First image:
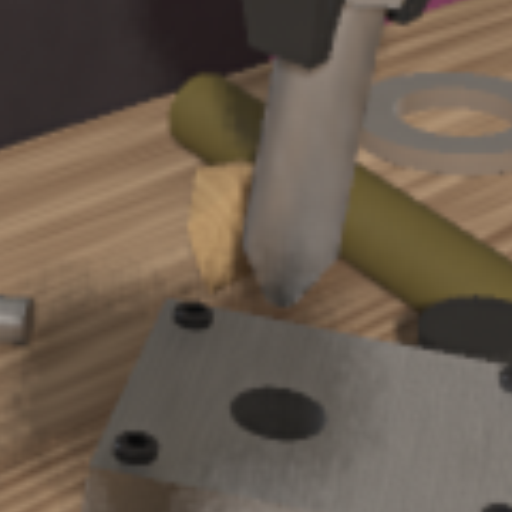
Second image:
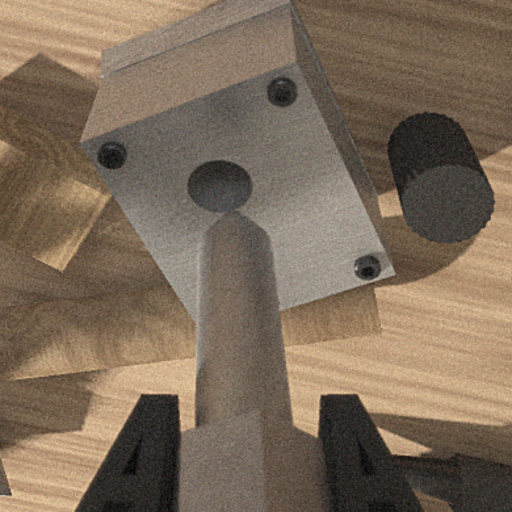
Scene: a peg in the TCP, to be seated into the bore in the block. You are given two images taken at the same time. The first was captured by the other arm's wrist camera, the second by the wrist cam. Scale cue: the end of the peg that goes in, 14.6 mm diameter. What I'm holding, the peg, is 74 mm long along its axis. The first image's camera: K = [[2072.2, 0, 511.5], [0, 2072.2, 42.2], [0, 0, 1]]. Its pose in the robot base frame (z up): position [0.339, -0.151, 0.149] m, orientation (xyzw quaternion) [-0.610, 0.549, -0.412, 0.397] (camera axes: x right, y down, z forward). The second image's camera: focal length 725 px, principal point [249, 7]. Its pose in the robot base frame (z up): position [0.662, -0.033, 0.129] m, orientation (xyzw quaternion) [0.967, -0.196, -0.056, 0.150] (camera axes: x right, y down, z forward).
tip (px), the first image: [280, 300]
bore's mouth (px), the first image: [278, 413]
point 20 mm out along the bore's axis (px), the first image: [298, 298]
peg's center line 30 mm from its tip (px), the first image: [314, 117]
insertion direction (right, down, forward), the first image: [-0.19, 0.92, 0.35]
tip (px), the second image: [233, 218]
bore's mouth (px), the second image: [219, 186]
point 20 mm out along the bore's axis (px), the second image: [216, 250]
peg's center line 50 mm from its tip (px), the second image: [245, 454]
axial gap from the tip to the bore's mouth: 16 mm
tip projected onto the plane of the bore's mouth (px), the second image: [234, 169]
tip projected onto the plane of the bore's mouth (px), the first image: [264, 392]
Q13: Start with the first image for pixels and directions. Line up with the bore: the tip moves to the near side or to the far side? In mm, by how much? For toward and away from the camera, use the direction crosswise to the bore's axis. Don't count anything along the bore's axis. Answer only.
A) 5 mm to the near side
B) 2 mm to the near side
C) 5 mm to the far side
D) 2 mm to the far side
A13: A
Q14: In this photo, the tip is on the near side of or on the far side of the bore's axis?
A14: far side
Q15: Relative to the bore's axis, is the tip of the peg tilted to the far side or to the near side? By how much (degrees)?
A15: near side, 3.3°
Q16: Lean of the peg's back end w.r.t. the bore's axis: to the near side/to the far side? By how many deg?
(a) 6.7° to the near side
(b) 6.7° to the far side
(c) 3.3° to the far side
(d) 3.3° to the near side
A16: c
